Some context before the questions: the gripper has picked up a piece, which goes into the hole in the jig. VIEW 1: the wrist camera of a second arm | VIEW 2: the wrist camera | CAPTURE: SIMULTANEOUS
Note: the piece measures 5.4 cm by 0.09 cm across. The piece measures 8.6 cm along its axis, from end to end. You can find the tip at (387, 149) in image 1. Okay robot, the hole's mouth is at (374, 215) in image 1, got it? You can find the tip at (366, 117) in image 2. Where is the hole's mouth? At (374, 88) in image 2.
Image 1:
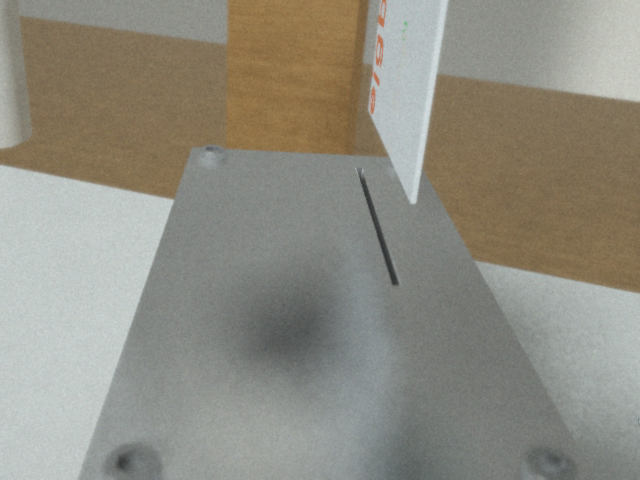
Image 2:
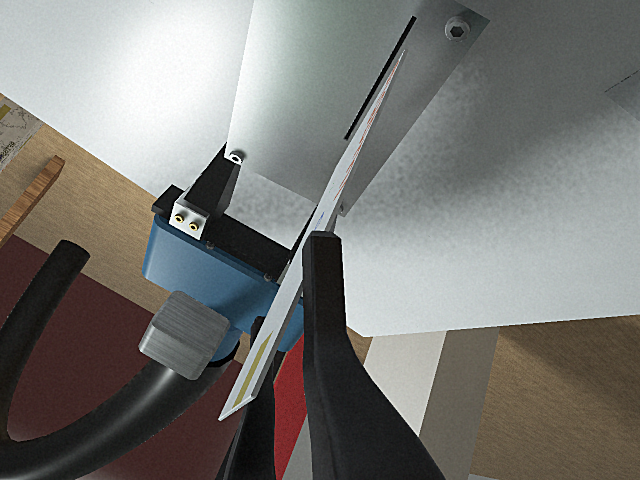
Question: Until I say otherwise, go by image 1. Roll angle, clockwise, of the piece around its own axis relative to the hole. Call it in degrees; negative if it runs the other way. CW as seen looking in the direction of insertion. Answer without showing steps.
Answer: 0

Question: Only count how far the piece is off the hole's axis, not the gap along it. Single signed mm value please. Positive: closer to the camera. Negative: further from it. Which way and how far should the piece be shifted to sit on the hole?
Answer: 2.5

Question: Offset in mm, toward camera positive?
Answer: -2.5 mm

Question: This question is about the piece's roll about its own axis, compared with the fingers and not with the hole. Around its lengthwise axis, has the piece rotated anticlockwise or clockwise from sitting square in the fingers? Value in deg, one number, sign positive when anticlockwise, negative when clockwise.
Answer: 0
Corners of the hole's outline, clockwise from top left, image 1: (357, 169), (362, 169), (399, 281), (391, 281)
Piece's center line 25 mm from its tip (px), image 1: (404, 18)
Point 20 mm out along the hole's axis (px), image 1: (386, 122)
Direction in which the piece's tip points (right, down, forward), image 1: [-0.08, 0.89, 0.46]
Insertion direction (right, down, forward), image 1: [-0.08, 0.89, 0.46]
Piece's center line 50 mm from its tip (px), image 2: (299, 264)
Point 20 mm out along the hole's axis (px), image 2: (352, 135)
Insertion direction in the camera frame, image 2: [0.36, -0.81, 0.47]
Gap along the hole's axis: 13.8 mm
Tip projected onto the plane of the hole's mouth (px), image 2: (381, 85)
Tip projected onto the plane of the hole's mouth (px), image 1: (379, 211)
